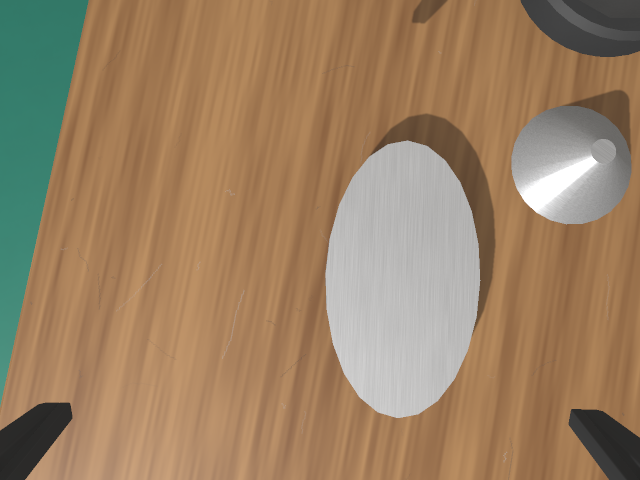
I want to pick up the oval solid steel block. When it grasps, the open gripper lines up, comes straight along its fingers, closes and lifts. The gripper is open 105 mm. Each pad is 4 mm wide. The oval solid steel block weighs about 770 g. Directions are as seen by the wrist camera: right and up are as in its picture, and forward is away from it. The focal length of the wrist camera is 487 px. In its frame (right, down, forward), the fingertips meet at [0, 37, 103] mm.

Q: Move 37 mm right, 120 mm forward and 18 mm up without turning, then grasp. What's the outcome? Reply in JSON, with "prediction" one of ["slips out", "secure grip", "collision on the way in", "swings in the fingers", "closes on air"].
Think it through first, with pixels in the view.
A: Open fingertips: [286, 280] and [514, 282]
Their height above the table: 8 mm
Way in: clear.
The fingers overlap it by 8 mm from their tips.
Width at the pads: 68 mm
Once gripped, the pads press on it head-on.
Weight: about 770 g
Center of mass: [400, 276]
The pads can hold that.
Answer: {"prediction": "secure grip"}
